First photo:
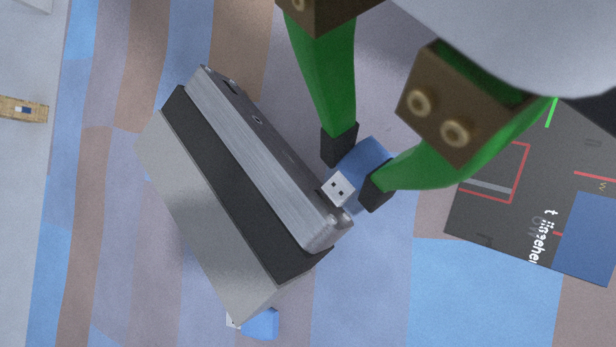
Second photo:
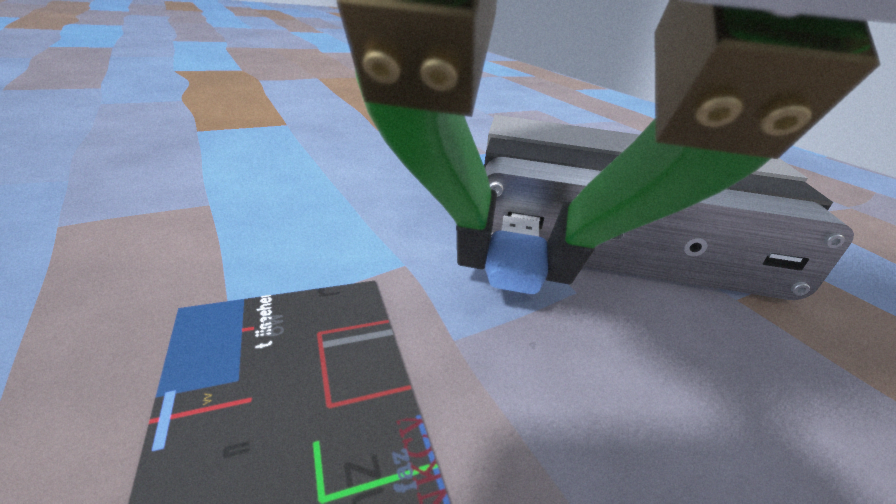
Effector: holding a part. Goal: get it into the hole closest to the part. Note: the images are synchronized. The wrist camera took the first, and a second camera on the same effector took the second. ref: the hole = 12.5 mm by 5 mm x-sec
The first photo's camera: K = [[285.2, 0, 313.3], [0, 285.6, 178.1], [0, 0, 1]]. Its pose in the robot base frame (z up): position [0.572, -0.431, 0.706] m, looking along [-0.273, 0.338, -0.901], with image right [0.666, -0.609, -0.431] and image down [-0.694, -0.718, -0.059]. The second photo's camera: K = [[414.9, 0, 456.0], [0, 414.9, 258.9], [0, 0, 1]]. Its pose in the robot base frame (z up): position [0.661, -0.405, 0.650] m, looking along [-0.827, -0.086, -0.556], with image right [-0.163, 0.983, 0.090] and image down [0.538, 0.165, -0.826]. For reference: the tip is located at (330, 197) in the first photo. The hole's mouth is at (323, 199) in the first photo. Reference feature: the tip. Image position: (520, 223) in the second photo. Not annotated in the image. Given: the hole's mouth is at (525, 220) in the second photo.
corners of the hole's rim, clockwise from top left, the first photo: (313, 189), (317, 189), (334, 209), (330, 209)
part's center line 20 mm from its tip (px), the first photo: (361, 167)
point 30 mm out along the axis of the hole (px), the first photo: (370, 152)
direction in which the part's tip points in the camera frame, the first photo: [-0.68, 0.69, 0.24]
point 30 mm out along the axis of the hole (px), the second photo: (522, 269)
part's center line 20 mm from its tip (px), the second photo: (517, 256)
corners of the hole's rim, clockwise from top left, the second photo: (508, 211), (544, 216), (541, 229), (505, 223)
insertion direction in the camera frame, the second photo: [0.16, -0.54, 0.83]
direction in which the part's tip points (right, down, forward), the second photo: [0.17, -0.57, 0.81]
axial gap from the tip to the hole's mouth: 3.0 mm
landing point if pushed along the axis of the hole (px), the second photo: (520, 219)
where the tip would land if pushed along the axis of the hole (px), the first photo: (325, 201)

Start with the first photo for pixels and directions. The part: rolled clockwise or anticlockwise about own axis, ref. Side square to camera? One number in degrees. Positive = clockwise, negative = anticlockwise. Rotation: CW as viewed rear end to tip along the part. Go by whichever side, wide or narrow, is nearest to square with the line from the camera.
+15.2

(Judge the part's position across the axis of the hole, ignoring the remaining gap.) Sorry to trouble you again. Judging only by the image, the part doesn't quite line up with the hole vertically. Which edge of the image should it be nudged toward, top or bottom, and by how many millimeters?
Top, 1.5 mm

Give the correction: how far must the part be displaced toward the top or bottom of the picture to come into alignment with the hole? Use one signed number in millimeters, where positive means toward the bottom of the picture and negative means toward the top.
-1.5 mm

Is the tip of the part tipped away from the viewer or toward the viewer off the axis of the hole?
toward

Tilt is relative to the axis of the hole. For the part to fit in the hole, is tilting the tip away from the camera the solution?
Yes
